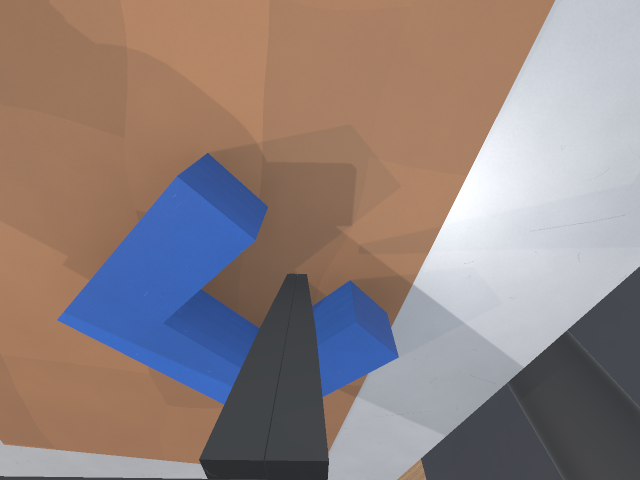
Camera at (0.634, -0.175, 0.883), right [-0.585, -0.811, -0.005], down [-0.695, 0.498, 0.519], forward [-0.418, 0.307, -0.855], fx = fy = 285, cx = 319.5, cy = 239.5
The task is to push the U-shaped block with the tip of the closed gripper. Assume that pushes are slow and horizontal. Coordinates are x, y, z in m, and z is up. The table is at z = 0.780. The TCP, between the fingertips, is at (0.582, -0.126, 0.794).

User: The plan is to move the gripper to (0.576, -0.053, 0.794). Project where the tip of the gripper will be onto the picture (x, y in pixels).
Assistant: (187, 354)

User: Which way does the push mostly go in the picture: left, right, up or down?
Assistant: left

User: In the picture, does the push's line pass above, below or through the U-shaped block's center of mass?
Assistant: Through it

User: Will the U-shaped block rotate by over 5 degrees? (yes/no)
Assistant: no

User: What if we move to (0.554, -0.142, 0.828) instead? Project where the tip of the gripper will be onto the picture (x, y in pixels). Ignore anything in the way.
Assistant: (385, 377)
